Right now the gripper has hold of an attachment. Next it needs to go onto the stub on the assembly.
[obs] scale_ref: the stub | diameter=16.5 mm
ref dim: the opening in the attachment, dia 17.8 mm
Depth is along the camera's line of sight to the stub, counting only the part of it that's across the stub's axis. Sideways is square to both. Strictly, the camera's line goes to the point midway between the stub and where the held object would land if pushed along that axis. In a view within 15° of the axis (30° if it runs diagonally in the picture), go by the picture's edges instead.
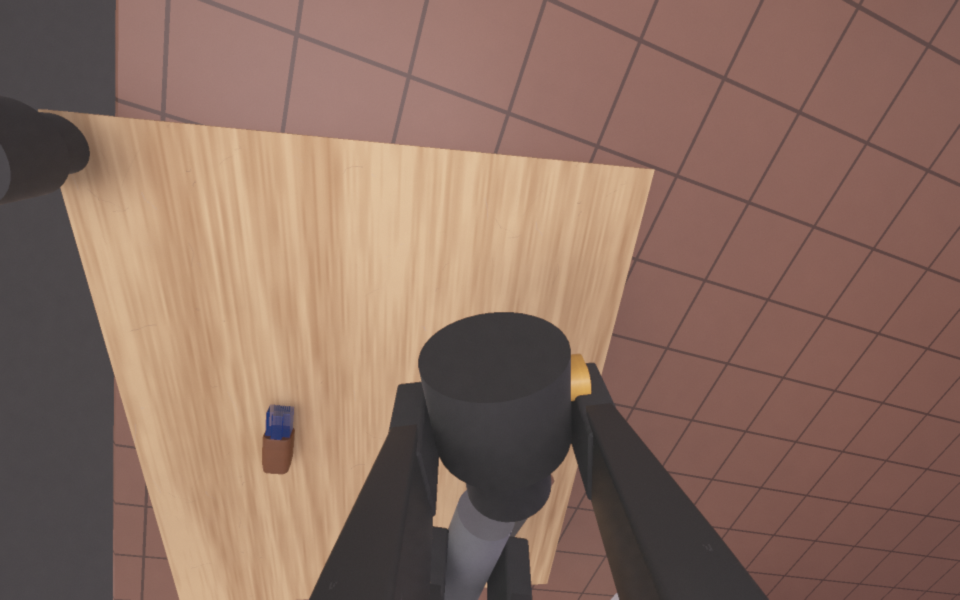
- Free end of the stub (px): (486, 511)
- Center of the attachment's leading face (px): (508, 483)
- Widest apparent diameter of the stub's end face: 62 px
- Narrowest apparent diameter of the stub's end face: 50 px
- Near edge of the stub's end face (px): (475, 536)
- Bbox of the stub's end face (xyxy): [457, 485, 515, 541]
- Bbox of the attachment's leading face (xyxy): [467, 450, 551, 523]
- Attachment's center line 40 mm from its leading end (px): (494, 358)
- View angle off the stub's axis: 38.6°
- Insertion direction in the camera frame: [-0.26, 0.85, 0.46]
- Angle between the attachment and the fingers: 90.0°
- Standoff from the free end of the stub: 14.1 mm
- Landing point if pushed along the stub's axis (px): (493, 517)
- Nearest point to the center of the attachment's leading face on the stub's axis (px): (500, 478)
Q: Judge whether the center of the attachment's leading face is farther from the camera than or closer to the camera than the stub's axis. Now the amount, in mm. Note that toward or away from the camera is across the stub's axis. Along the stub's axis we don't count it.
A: Closer, 0.4 mm
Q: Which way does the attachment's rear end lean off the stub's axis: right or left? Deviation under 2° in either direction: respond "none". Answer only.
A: Left
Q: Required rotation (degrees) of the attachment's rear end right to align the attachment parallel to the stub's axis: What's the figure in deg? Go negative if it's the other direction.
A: 19.6
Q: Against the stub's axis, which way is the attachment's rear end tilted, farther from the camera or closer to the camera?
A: Closer
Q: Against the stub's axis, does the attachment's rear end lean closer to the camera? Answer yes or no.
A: Yes
